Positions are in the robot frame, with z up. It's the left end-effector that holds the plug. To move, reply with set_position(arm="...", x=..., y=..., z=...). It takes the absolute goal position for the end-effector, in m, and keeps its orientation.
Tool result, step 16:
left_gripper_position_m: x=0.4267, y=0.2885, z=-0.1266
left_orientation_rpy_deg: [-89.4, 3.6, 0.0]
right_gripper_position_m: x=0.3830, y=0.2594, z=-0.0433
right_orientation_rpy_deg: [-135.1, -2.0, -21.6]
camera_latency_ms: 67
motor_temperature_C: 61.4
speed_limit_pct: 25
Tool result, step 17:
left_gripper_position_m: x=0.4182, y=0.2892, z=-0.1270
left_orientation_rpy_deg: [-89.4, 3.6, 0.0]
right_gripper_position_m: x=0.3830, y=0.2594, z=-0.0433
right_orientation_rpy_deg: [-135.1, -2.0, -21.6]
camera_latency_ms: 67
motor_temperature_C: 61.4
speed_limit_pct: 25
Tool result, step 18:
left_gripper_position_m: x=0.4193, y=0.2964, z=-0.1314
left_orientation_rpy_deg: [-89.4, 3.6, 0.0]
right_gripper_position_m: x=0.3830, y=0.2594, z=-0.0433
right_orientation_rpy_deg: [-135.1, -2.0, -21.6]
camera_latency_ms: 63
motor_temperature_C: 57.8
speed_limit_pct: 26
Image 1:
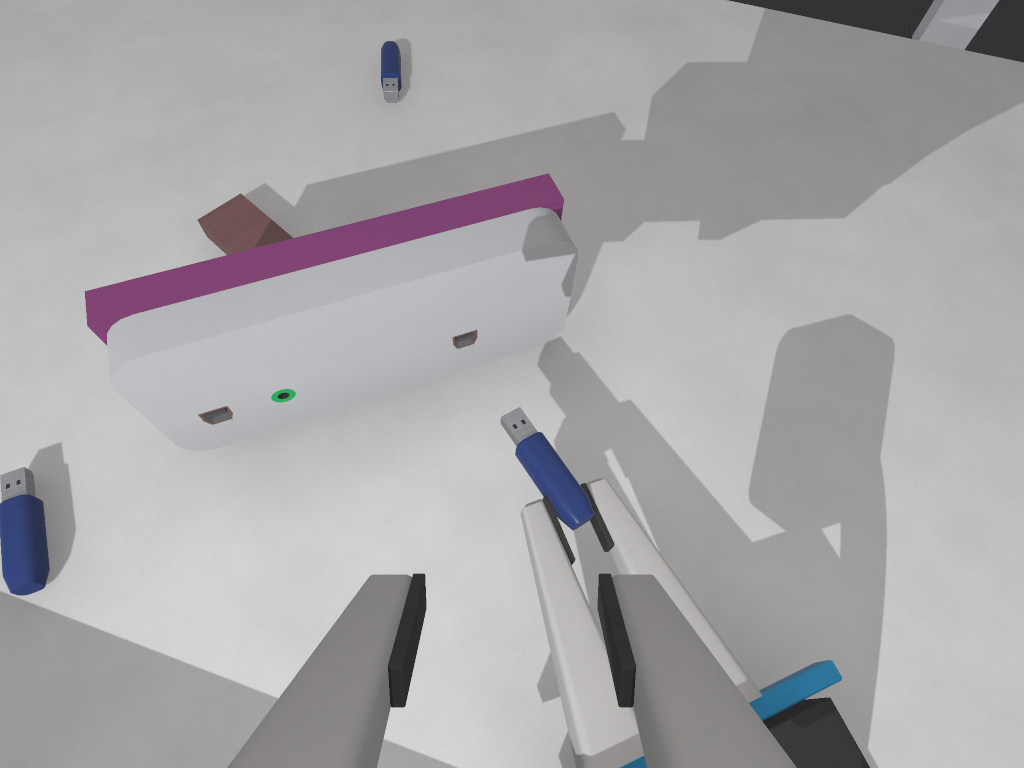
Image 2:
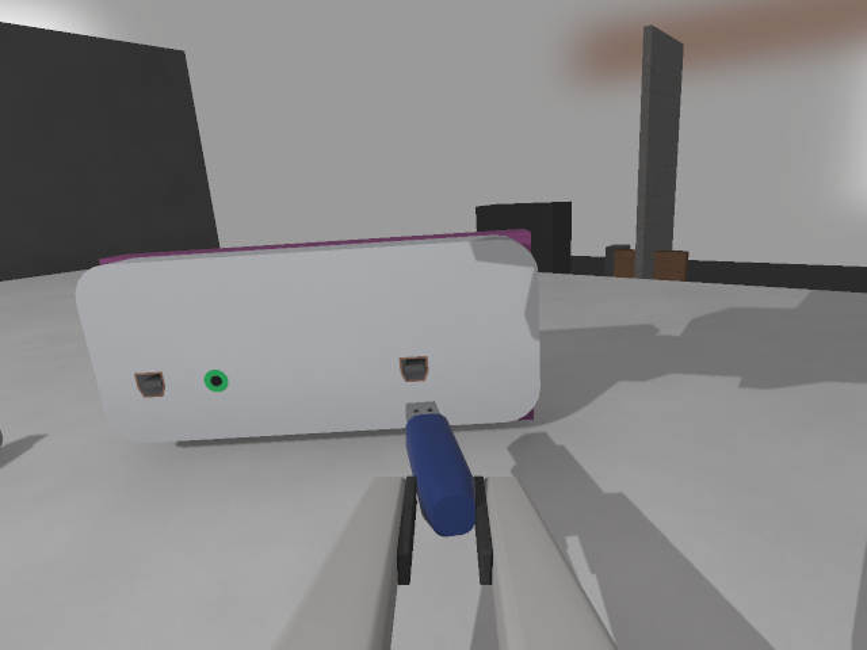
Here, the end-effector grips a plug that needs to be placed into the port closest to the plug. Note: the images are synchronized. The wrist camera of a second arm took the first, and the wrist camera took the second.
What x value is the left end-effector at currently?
0.4193 m
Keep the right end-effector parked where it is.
set_position(arm="right", x=0.3830, y=0.2594, z=-0.0433)
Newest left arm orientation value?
[-89.4, 3.6, 0.0]
